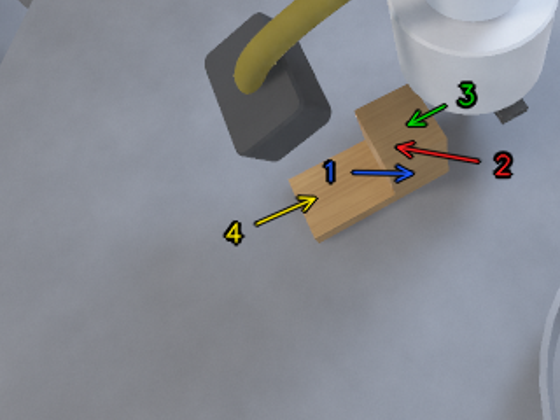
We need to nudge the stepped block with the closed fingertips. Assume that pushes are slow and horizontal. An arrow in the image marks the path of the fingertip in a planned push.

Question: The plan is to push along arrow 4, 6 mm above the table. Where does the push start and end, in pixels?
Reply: From (256, 223) to (314, 198)

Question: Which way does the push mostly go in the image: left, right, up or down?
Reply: right

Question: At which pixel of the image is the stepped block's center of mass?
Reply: (389, 153)

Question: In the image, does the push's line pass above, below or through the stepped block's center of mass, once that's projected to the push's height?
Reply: Through it

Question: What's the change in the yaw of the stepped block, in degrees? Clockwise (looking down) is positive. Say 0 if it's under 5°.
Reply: 0
